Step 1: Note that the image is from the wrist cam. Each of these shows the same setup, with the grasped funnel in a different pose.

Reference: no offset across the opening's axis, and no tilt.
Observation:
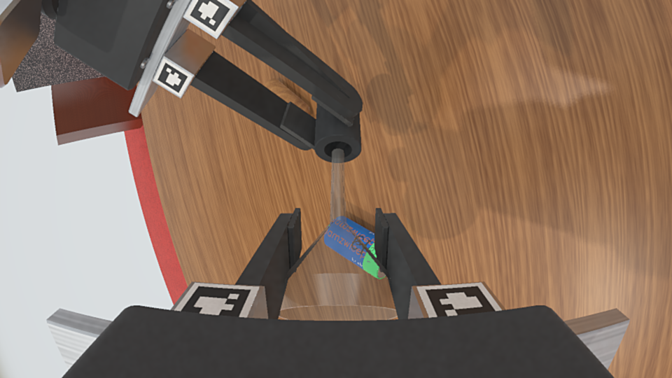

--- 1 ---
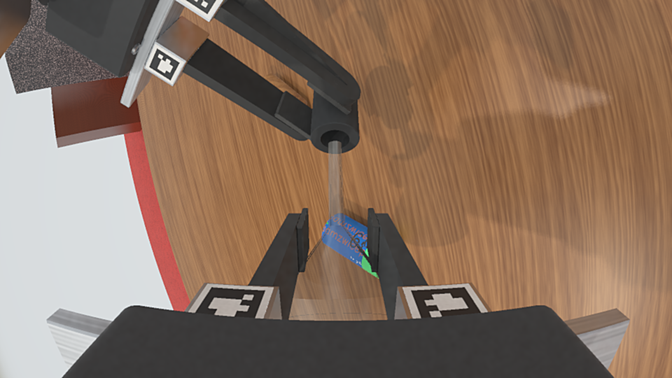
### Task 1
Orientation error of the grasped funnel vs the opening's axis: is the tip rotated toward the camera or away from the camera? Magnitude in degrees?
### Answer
toward, 17 degrees
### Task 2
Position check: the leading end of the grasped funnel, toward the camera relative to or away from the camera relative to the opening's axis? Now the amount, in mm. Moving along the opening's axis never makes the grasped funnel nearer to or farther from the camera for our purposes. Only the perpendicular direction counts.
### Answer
toward, 1.8 mm
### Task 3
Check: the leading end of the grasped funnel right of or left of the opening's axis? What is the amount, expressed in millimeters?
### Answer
0.0 mm
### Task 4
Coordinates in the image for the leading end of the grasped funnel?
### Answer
(334, 143)
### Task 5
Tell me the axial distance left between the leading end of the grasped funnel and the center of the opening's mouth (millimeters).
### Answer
3.7 mm

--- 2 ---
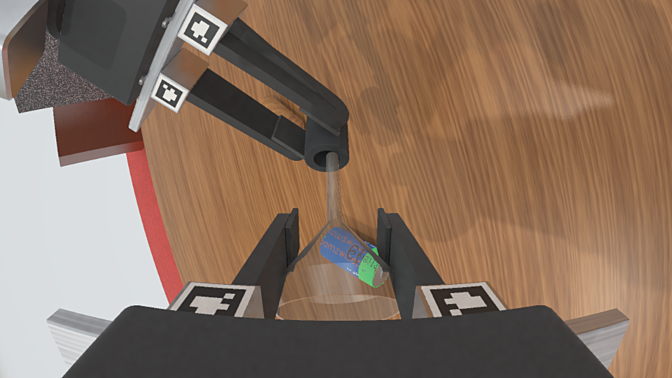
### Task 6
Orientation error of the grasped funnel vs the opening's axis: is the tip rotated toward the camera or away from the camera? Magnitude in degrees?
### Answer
away, 2 degrees
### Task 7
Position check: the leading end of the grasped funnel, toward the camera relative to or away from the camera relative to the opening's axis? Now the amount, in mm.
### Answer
toward, 4.6 mm
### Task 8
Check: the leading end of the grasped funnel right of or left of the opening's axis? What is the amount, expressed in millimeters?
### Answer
right, 2.5 mm
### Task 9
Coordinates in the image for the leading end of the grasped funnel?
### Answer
(332, 155)
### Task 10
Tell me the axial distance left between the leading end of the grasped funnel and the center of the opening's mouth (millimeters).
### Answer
1.8 mm

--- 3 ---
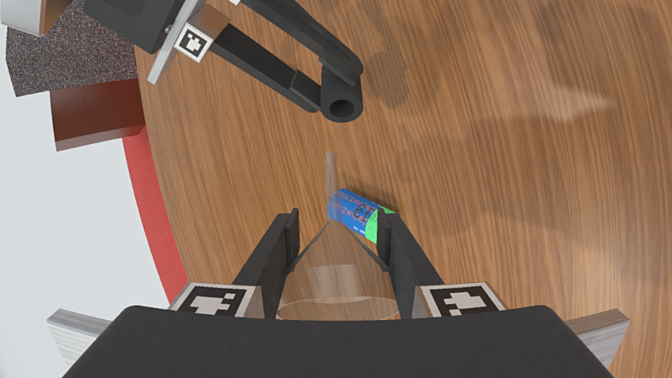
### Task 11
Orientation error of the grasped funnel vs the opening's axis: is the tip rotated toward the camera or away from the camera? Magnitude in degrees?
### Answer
away, 3 degrees
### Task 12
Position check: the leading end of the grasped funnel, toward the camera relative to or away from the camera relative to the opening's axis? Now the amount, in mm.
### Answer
away, 3.6 mm
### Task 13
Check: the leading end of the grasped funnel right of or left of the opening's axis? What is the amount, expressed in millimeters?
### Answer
left, 5.7 mm
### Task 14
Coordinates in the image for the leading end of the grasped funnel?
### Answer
(331, 155)
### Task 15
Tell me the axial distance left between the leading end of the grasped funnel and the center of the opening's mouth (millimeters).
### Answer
26.8 mm

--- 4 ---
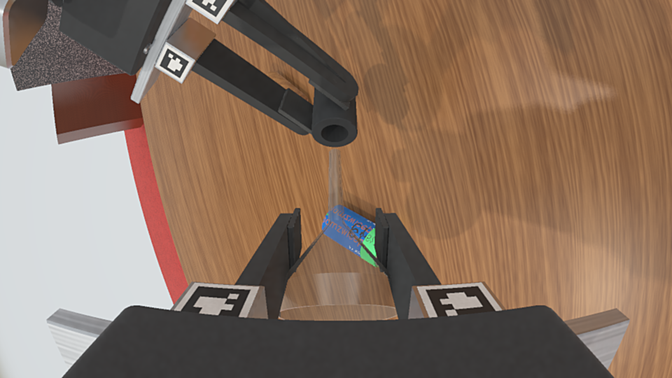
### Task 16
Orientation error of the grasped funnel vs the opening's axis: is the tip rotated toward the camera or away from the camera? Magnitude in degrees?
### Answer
0 degrees
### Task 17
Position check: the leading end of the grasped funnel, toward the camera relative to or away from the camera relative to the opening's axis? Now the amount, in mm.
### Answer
away, 1.9 mm
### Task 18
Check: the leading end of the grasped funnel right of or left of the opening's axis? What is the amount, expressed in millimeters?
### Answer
right, 0.2 mm
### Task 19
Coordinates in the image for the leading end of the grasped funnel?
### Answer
(334, 152)
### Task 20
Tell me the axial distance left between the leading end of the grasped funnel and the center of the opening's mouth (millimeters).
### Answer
9.6 mm

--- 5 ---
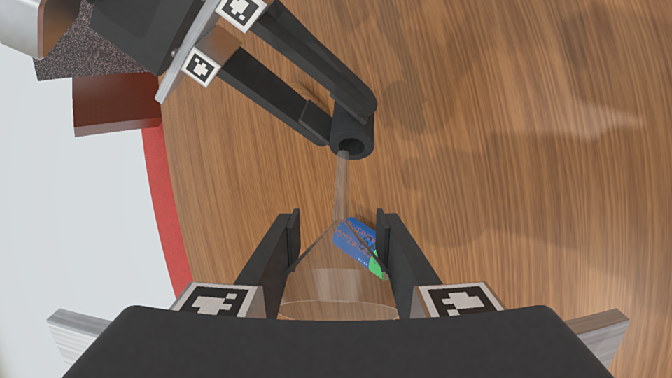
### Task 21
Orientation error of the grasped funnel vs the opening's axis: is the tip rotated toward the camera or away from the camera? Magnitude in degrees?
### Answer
0 degrees
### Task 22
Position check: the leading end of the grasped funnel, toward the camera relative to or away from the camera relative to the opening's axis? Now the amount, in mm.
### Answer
toward, 3.6 mm
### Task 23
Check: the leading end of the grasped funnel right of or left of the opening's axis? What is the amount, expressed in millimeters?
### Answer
left, 3.7 mm
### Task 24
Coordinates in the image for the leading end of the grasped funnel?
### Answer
(343, 153)
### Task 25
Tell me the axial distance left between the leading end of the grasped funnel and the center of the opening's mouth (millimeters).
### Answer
7.6 mm

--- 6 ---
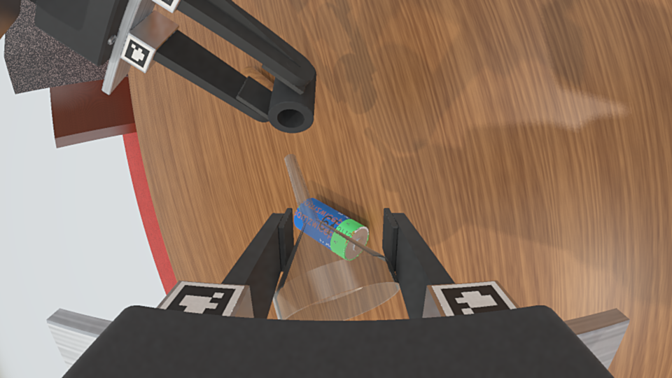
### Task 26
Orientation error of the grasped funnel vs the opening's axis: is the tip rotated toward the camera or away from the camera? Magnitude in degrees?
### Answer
away, 6 degrees
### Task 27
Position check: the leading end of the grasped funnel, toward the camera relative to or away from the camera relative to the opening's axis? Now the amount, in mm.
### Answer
away, 9.6 mm
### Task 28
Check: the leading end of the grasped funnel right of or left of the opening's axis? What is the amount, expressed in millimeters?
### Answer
right, 1.7 mm
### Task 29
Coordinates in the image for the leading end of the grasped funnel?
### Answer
(290, 157)
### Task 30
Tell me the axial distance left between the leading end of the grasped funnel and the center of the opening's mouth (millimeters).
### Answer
15.5 mm

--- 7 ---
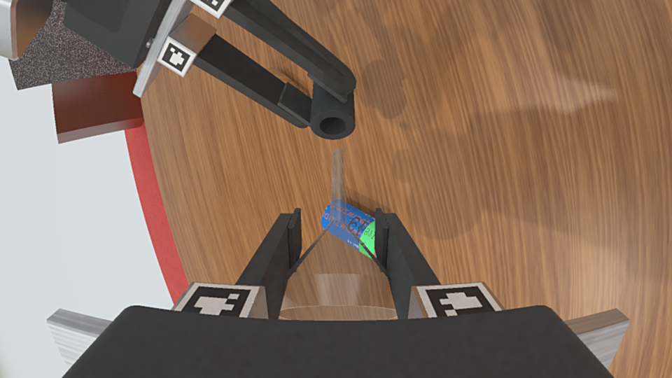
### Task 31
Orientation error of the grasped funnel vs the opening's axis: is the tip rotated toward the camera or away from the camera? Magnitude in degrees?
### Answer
0 degrees
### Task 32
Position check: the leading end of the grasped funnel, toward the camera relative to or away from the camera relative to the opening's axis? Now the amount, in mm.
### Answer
away, 1.5 mm
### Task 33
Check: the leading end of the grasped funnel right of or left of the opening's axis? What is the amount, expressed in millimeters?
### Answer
right, 2.6 mm
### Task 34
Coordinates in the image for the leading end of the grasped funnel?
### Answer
(338, 152)
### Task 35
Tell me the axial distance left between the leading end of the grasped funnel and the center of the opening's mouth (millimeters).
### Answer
14.4 mm
